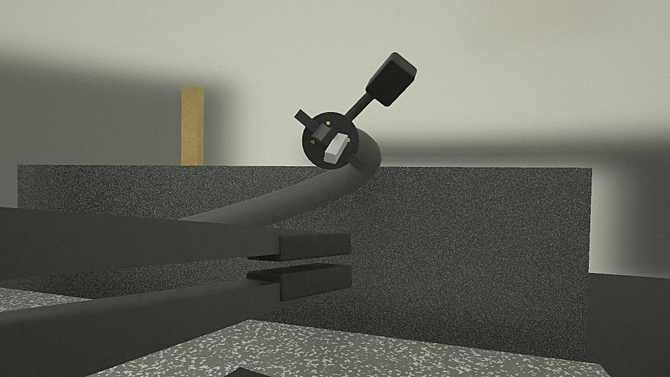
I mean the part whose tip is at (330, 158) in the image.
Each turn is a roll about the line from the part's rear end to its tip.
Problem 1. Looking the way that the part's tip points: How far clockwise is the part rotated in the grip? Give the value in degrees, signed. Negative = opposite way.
32
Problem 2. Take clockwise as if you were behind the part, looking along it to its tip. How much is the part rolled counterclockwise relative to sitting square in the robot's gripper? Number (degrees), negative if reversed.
-32
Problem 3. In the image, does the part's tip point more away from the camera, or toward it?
toward
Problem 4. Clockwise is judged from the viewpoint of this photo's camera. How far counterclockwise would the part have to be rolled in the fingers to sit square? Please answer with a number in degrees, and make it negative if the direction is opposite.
-32
